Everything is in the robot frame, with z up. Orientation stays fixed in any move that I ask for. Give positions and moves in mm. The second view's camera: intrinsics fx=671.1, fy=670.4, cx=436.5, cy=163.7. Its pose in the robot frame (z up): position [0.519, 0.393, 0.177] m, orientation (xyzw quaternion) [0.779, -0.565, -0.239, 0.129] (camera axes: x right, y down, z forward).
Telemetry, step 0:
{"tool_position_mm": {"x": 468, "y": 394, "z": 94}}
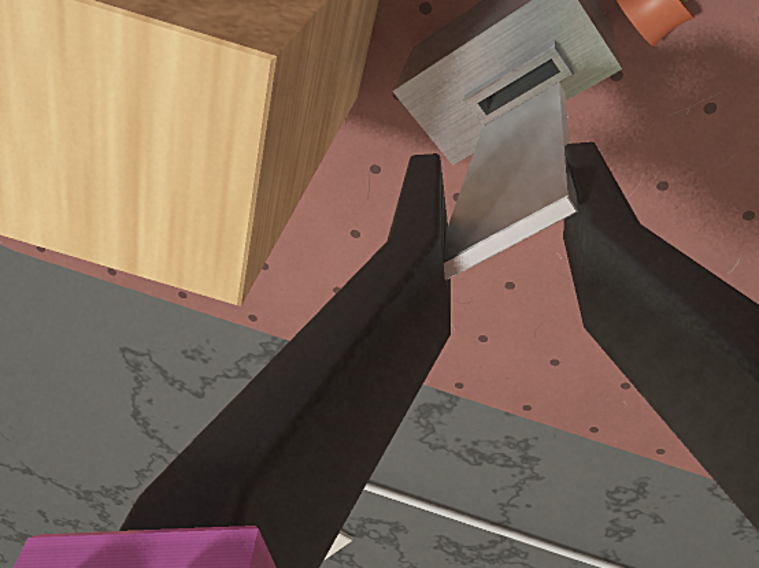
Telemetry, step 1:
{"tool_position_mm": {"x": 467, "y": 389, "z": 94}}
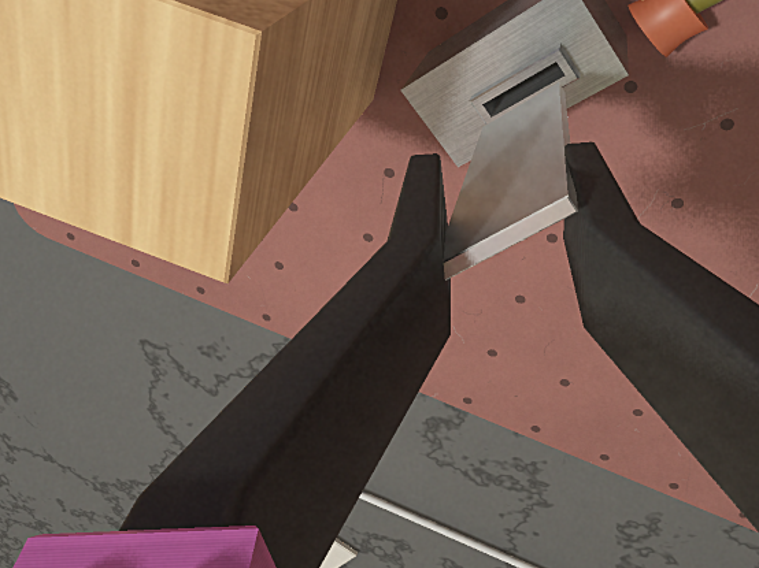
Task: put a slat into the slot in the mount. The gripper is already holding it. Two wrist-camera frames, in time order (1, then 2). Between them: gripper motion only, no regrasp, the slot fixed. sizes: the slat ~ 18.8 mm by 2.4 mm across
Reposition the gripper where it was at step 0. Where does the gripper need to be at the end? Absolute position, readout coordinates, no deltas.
{"x": 468, "y": 394, "z": 94}
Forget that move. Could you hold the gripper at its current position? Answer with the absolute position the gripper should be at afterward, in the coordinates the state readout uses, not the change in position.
{"x": 467, "y": 389, "z": 94}
